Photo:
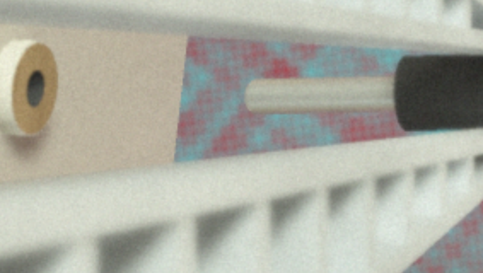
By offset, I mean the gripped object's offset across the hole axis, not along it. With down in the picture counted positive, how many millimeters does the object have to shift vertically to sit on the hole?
0.9 mm
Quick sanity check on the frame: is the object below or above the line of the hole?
Above
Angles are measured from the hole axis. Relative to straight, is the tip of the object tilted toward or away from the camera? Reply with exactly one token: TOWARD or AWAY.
AWAY
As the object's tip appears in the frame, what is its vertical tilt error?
Tip tilted down
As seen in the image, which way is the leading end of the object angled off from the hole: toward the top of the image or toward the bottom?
bottom
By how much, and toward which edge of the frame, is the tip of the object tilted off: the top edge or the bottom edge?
5° toward the bottom edge
